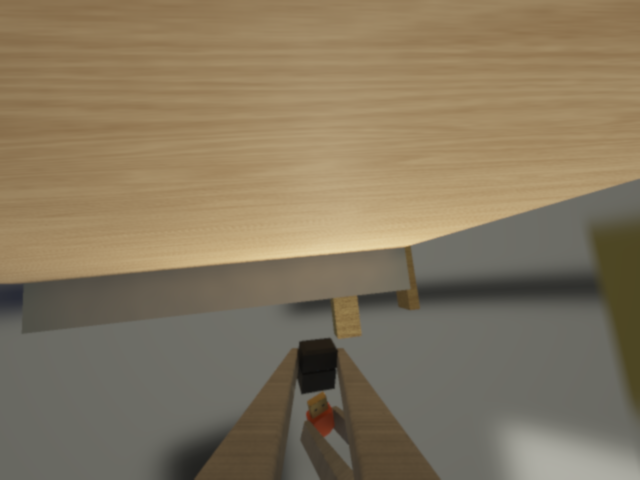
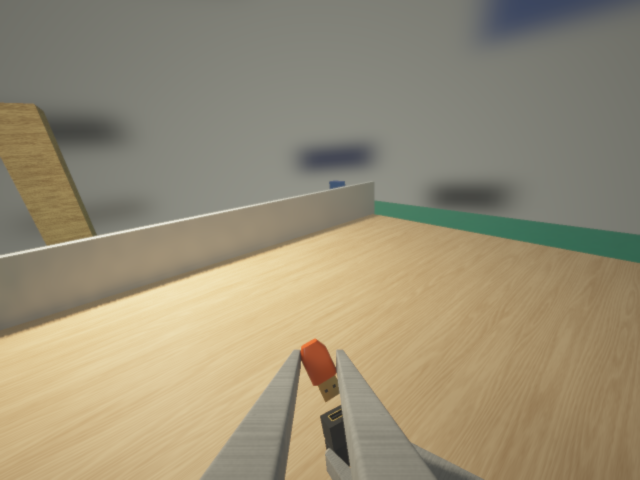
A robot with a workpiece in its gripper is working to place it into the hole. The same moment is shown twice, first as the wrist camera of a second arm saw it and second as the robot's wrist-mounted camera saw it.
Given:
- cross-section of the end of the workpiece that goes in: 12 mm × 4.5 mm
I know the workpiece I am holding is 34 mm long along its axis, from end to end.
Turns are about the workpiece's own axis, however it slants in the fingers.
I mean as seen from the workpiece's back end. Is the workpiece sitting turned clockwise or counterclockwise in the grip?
counterclockwise
